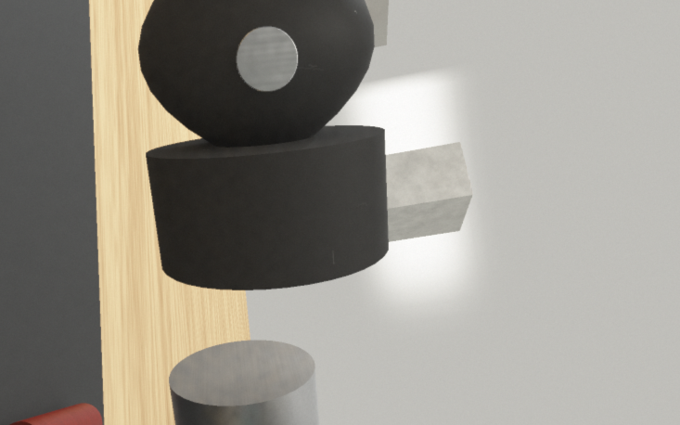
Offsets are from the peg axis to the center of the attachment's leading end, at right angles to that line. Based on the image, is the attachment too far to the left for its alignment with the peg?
No
